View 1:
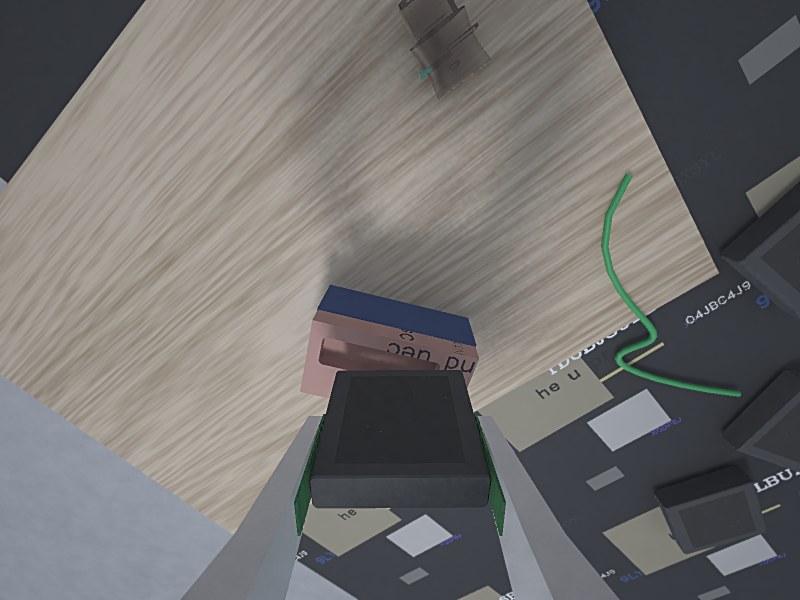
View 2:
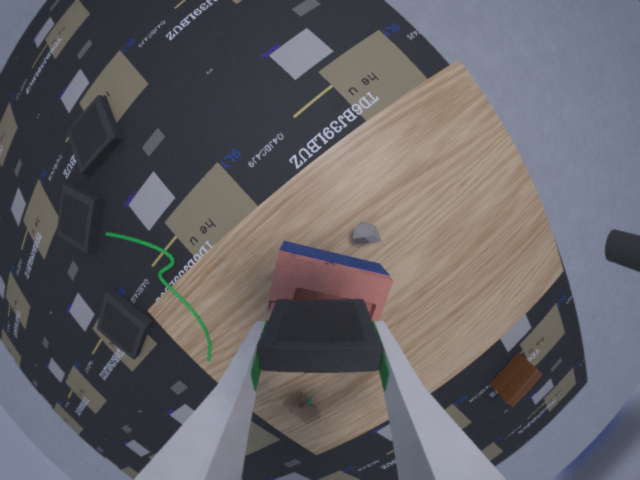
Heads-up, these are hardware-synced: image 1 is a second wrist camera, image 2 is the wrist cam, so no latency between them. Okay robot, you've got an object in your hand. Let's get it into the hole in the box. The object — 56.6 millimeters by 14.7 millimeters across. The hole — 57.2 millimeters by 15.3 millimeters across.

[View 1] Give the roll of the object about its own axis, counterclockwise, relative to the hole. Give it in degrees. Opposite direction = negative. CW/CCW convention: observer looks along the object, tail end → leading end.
14

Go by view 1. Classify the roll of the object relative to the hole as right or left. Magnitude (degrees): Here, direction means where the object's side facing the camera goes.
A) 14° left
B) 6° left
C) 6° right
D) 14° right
A

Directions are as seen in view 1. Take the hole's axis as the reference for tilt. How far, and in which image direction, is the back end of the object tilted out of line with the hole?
2° to the right

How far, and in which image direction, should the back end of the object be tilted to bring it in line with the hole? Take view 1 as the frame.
2° to the left

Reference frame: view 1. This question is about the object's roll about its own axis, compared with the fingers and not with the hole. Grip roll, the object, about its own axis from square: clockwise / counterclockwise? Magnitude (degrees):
0°

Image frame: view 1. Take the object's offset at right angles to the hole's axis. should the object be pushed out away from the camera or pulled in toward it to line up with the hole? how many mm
pulled in toward the camera, 1.8 mm
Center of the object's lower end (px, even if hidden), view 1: (399, 382)
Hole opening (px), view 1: (379, 363)
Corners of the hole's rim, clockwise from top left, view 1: (322, 336), (441, 364), (432, 389), (317, 363)
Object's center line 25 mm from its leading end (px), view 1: (399, 422)
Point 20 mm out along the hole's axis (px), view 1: (375, 390)
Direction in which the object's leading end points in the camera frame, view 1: [-0.01, -0.41, 0.91]
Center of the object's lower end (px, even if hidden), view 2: (320, 309)
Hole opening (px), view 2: (334, 306)
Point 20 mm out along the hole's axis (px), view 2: (337, 319)
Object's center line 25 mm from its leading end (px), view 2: (320, 328)
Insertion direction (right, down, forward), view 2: [-0.03, -0.19, 0.98]
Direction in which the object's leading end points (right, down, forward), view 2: [0.01, -0.18, 0.98]
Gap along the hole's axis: 11.0 mm
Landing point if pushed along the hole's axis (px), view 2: (319, 302)
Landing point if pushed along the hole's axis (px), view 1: (400, 368)
